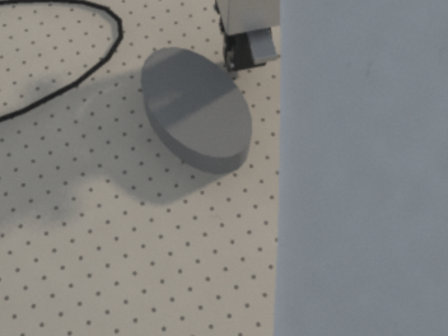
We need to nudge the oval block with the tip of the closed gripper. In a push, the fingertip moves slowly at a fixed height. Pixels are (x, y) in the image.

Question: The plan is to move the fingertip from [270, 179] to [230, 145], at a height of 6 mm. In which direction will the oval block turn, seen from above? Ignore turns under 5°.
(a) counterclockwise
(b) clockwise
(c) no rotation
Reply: c
